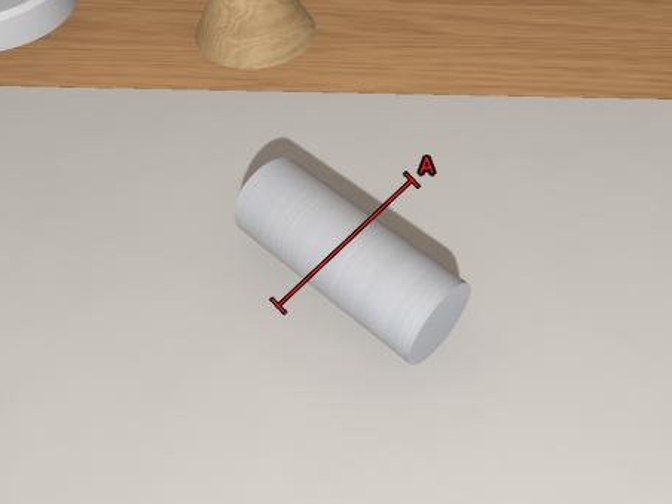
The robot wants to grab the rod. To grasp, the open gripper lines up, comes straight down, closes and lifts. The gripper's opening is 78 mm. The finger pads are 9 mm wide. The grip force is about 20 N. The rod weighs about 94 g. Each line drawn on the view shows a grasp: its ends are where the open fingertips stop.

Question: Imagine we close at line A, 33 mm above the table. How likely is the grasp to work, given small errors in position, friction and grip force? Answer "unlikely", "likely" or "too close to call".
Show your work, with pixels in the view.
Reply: Open fingertips: (278, 305) and (411, 180)
Way in: clear.
The fingers overlap it by 4 mm from their tips.
They meet a corner or a slope.
That's too steep for friction to hold.
Answer: unlikely
